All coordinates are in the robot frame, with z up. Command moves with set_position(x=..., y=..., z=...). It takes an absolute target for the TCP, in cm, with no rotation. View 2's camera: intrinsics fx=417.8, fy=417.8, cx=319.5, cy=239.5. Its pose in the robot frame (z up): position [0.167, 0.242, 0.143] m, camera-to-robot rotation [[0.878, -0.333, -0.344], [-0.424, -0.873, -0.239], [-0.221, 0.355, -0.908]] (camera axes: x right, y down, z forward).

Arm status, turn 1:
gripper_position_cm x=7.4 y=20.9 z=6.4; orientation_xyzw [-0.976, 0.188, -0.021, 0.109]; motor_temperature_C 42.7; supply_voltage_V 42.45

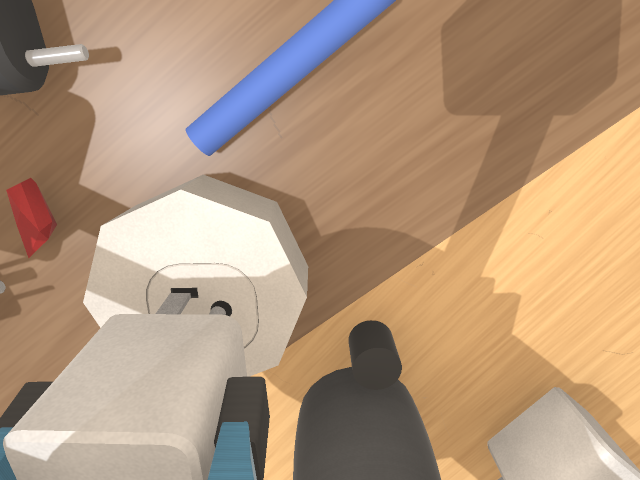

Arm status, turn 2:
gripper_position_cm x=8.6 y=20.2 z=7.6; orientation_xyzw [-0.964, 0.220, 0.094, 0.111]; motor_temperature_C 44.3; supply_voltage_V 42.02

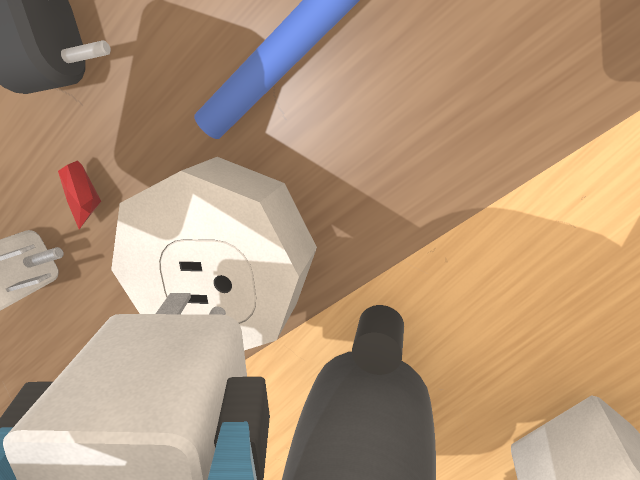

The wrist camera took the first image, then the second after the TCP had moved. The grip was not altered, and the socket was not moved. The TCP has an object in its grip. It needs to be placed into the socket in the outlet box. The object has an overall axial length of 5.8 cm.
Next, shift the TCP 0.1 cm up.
set_position(x=8.6, y=20.2, z=7.7)
